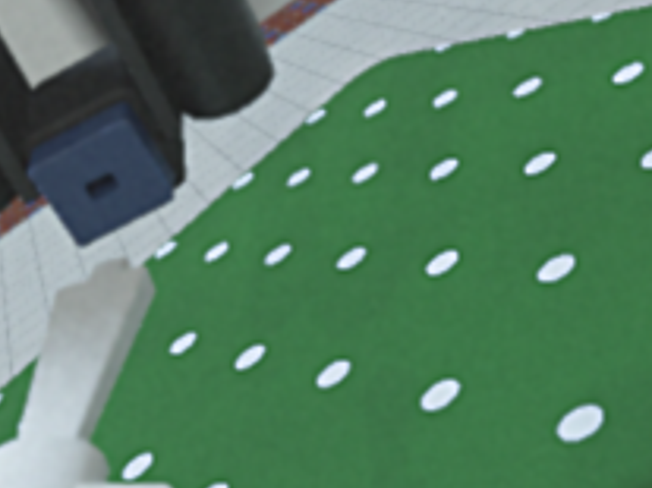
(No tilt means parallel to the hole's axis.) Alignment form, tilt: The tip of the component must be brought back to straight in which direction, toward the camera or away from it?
The tip must be brought back 2° toward the camera.

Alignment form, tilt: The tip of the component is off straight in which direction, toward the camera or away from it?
The tip is off straight by 2° away from the camera.

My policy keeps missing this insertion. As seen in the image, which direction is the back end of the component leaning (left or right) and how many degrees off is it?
Left, 8 degrees

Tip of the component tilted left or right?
Right

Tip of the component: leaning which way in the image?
Right

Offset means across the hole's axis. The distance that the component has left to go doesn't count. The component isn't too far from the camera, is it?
No, it isn't.

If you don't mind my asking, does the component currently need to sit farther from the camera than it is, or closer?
farther

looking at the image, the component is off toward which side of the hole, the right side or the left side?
the right side

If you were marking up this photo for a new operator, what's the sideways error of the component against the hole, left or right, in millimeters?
Right, 2 mm
